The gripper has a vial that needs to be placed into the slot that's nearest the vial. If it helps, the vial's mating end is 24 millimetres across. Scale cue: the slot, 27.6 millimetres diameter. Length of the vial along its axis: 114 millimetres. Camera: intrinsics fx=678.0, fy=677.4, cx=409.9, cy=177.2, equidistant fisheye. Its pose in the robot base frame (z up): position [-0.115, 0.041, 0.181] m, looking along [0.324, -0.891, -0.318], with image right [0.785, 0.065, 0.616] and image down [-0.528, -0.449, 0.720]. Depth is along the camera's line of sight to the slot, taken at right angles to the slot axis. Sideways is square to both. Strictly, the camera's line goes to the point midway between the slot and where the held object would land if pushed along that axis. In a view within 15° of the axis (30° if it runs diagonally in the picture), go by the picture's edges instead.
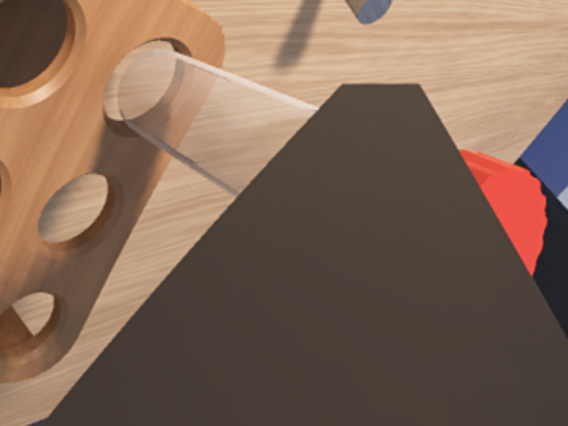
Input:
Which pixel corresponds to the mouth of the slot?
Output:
(149, 88)
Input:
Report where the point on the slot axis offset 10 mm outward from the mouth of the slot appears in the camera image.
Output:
(169, 106)
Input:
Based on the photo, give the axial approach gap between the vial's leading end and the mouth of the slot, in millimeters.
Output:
5.1
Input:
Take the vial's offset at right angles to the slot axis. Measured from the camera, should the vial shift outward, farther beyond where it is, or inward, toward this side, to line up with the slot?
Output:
Outward
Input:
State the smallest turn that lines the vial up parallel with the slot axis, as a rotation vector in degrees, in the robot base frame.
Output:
[21, 0, -4]
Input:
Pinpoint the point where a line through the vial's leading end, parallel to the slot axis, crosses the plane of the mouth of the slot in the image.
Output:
(146, 83)
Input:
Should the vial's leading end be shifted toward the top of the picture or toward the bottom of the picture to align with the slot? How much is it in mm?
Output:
0.5 mm down
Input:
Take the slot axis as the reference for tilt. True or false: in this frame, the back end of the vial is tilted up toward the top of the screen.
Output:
True
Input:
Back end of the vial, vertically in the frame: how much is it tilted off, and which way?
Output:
6°, up
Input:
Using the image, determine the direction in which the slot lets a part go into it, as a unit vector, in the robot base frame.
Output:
[-0.20, -0.12, -0.97]
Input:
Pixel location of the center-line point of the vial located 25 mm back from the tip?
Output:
(199, 114)
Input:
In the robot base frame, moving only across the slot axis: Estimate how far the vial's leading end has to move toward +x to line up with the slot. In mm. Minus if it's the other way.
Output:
+0.2
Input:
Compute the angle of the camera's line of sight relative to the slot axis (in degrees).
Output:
47
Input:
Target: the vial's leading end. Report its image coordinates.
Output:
(156, 92)
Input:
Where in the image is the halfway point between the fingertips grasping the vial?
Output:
(382, 191)
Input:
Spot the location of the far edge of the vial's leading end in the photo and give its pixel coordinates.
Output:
(182, 112)
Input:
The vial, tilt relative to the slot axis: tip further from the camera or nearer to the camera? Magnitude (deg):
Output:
20° further
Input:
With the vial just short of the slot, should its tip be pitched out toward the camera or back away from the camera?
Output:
Out toward the camera
